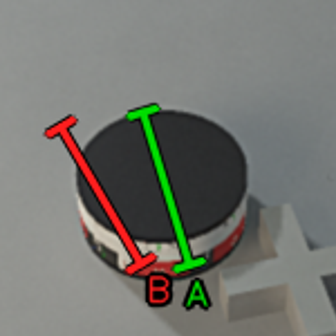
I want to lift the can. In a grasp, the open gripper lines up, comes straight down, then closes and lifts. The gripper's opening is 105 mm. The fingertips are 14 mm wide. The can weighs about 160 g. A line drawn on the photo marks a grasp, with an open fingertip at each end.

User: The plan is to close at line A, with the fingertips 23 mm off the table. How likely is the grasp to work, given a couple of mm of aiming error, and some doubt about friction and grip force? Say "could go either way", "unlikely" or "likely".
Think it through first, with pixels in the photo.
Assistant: Open fingertips: (143, 112) and (189, 265)
Way in: clear.
The fingers overlap it by 12 mm from their tips.
Width at the pads: 84 mm
Once gripped, the pads press on it head-on.
Weight: about 160 g
Center of mass: (162, 193), 2 mm horizontally from the middle of where it's gripped
The pads can hold that.
Answer: likely
